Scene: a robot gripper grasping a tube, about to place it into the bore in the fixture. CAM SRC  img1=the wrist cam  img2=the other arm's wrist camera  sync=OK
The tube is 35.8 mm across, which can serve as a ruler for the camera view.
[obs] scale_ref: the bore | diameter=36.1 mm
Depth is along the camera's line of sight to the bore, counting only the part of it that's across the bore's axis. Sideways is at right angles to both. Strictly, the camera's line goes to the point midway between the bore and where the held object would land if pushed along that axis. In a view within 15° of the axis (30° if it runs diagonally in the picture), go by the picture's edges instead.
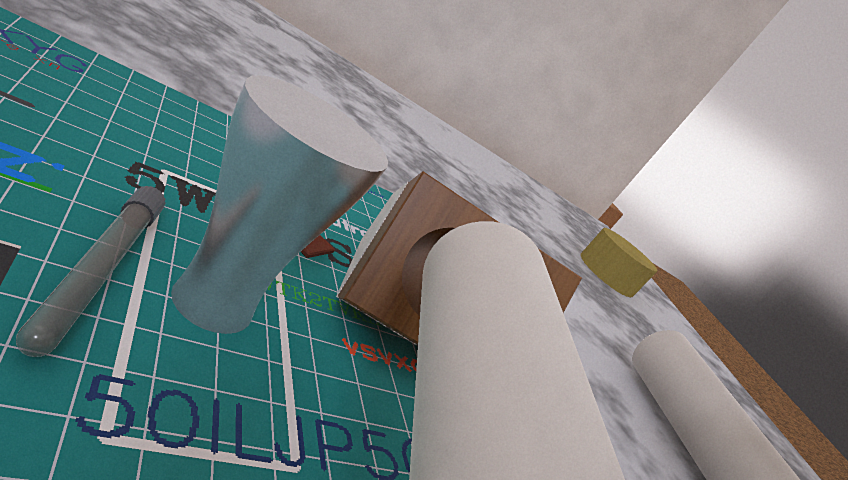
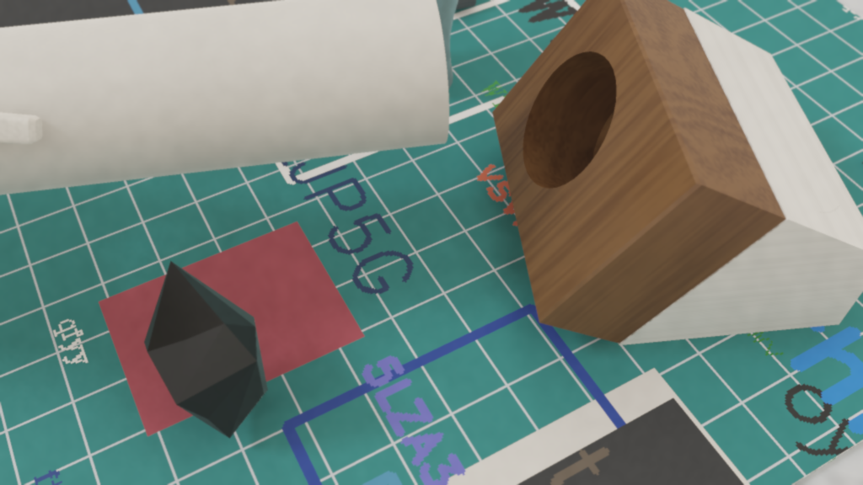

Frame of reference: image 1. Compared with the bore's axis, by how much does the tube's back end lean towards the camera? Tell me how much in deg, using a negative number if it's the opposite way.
15
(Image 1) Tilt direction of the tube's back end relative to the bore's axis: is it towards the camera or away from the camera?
Towards
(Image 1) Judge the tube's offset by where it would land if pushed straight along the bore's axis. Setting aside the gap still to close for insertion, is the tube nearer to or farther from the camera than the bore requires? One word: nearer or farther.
nearer
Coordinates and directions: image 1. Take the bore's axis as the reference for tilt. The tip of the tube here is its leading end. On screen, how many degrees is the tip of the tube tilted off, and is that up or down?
28°, up
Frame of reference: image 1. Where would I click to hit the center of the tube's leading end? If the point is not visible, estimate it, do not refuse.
(483, 277)
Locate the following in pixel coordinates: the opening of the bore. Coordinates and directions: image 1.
(450, 277)
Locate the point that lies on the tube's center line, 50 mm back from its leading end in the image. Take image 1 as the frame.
(499, 389)
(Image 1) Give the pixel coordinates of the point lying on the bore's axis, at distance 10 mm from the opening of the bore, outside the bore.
(459, 277)
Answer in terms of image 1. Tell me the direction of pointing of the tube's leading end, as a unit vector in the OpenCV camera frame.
[0.03, -0.41, 0.91]
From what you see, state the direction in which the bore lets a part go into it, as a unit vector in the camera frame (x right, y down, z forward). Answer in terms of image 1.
[-0.23, 0.06, 0.97]
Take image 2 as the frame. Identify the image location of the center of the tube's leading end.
(436, 66)
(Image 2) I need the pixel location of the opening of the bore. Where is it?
(566, 119)
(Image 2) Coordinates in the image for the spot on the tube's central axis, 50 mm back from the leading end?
(218, 89)
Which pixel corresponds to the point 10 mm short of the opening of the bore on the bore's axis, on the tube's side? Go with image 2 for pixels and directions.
(535, 107)
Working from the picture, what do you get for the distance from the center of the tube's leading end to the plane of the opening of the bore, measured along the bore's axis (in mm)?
38 mm
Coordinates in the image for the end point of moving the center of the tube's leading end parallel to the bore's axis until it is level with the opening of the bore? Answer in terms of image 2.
(564, 119)
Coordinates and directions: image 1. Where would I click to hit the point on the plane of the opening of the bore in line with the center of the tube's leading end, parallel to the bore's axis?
(447, 277)
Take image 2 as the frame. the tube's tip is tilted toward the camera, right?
yes
